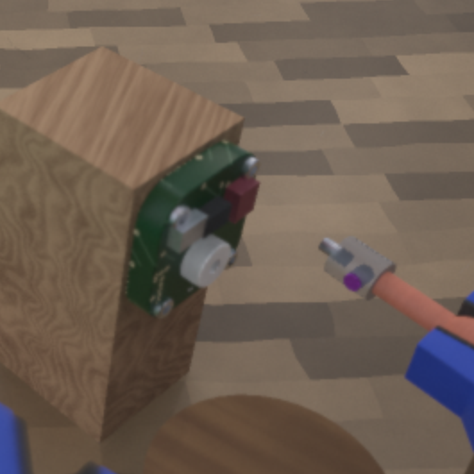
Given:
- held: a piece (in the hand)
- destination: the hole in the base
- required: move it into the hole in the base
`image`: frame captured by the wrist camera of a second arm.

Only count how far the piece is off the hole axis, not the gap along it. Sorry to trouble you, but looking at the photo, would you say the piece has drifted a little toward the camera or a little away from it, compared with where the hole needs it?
away

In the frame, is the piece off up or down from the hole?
up

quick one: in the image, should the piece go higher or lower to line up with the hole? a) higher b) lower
b

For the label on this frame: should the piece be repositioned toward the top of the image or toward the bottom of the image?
Bottom

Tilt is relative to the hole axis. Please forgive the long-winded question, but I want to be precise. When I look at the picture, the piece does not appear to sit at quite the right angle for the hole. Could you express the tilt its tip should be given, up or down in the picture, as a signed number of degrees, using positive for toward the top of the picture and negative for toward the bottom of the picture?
-4.5°
